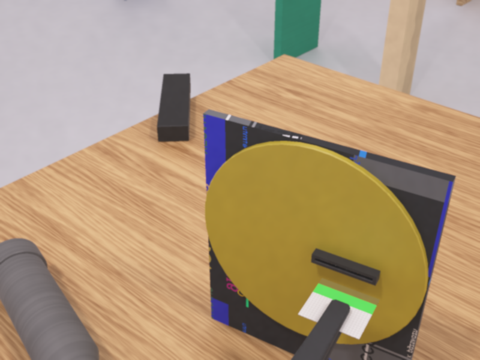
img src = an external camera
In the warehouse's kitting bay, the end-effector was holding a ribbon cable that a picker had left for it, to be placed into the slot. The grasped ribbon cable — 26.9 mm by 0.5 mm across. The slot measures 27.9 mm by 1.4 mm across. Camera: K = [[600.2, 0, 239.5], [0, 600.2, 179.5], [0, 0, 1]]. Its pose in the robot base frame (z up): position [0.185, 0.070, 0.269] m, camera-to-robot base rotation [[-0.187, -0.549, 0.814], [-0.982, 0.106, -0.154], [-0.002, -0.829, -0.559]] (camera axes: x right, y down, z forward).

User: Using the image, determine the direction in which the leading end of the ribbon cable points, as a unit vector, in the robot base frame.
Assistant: [0.76, -0.65, 0.00]

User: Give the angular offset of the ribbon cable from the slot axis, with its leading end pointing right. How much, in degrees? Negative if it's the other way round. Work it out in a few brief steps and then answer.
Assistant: Leading end at (350, 288)
10 mm back along its center line: (341, 303)
If it were straight, that would be at (341, 303)
The difference has a component of 0.0 px left
At about 2.41 px/mm, that's 0.0 / 2.41 = 0.0 mm
Its tail end leans asin(0.0 / 10) = 0° that way
Answer: 0

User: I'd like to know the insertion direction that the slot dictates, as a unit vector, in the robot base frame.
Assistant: [0.76, -0.65, 0.00]

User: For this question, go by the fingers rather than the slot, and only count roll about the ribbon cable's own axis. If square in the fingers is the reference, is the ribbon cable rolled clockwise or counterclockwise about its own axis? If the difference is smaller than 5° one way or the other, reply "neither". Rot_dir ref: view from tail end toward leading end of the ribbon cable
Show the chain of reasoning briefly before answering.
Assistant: Across its leading end, its midline runs from (323, 278) to (378, 299)
Square in the fingers, that would run from (323, 278) to (378, 299)
So it's rolled about 0°
Answer: neither

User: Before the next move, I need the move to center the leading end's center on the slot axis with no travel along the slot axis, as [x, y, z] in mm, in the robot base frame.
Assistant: [4.8, 5.6, 0.2]

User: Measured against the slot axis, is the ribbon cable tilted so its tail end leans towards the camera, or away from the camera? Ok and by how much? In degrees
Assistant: 0°
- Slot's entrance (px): (342, 269)
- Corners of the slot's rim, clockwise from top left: (315, 258), (372, 279), (372, 281), (314, 260)
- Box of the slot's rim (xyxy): [314, 258, 372, 281]
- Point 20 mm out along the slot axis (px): (325, 297)
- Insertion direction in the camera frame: [0.50, -0.49, 0.72]
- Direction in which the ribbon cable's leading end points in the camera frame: [0.50, -0.49, 0.72]

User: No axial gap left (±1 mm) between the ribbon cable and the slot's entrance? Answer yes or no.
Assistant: No
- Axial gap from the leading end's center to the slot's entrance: 9.8 mm
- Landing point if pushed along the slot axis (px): (358, 275)
